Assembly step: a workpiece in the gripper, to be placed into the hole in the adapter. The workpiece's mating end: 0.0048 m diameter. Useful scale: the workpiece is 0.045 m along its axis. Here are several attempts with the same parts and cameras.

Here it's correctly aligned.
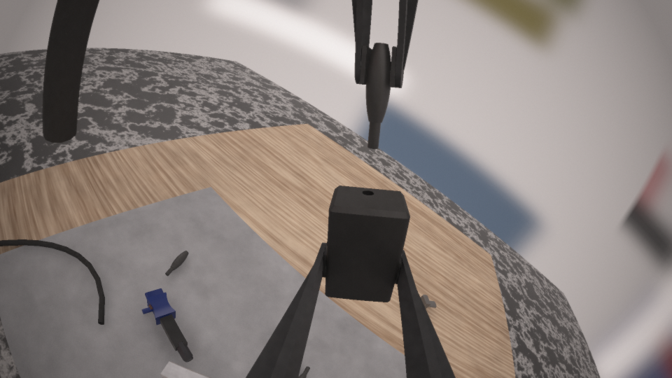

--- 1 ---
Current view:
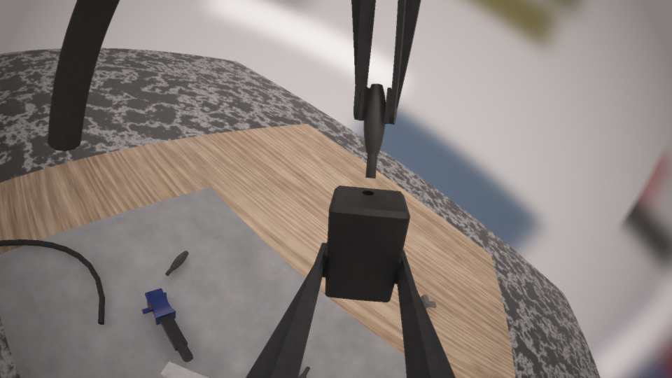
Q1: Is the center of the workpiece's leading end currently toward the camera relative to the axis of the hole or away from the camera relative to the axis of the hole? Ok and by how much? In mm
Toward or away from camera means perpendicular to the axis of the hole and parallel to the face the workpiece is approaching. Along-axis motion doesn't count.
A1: Away, 3.3 mm
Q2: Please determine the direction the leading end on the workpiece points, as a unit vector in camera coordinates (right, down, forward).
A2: [-0.08, 0.99, 0.07]

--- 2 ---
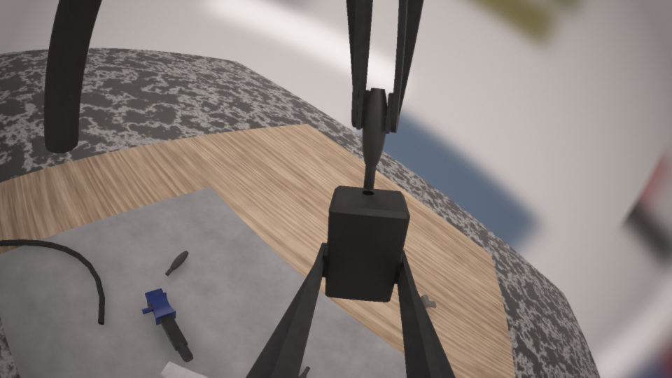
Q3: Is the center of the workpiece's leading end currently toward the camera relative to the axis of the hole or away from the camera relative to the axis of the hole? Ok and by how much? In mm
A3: Away, 0.2 mm
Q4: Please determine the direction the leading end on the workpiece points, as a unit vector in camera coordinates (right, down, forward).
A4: [-0.05, 0.92, 0.40]

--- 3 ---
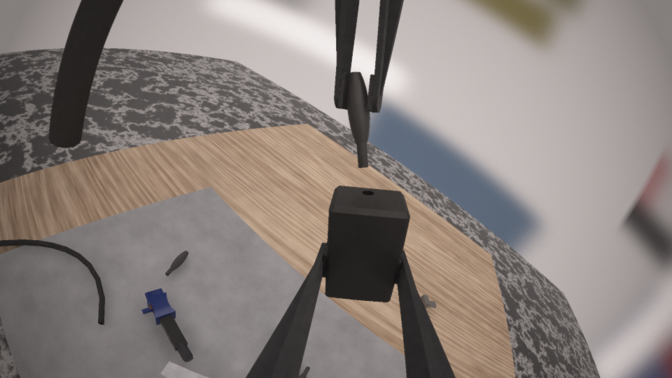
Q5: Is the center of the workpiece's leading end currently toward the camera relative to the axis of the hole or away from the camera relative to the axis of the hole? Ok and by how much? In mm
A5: Away, 3.9 mm
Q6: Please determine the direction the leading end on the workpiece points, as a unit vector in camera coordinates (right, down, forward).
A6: [0.08, 0.99, 0.13]

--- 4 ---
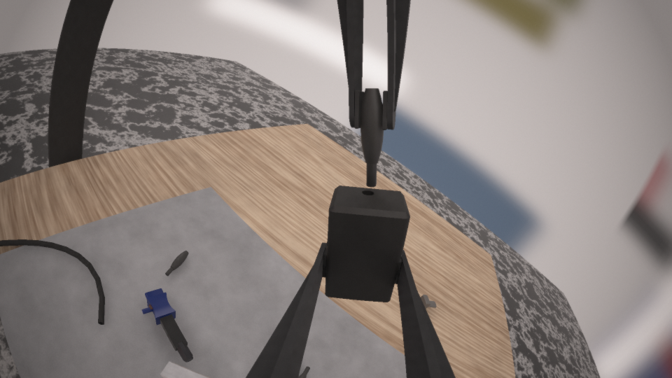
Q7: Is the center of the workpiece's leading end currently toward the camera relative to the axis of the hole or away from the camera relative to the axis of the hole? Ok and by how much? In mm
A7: Away, 3.8 mm
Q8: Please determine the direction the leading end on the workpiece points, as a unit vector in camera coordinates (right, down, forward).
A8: [0.03, 0.92, 0.40]

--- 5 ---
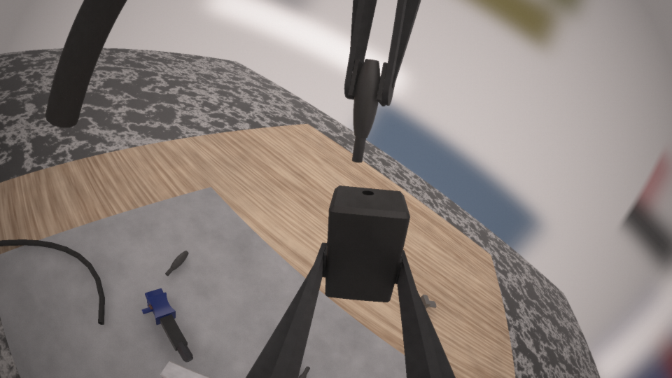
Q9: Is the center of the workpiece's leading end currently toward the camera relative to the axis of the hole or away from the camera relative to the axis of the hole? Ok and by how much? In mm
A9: Away, 1.1 mm
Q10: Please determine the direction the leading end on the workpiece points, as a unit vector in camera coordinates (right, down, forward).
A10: [-0.12, 0.90, 0.41]

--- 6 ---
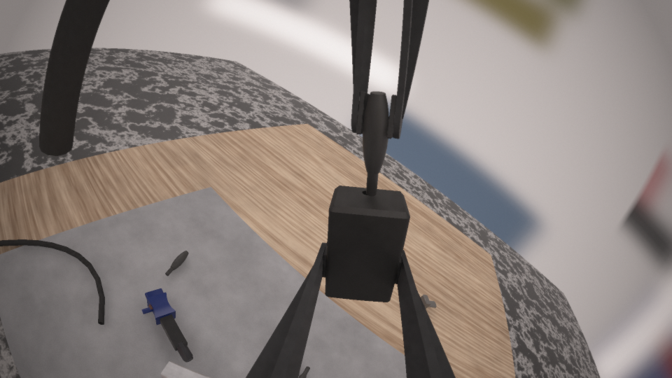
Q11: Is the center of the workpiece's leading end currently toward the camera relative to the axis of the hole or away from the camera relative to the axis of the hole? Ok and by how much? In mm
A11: Toward, 3.9 mm
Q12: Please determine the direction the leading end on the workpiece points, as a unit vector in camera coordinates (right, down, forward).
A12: [0.00, 0.84, 0.54]

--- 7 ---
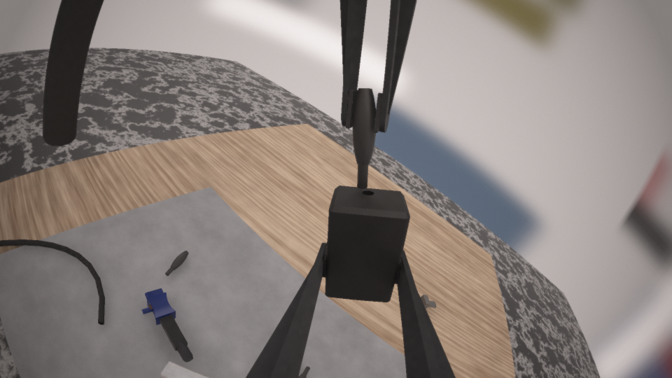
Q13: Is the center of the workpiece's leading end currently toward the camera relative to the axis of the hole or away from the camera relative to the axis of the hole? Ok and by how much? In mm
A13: Away, 1.2 mm
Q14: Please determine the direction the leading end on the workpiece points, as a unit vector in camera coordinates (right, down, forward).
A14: [0.00, 0.93, 0.38]
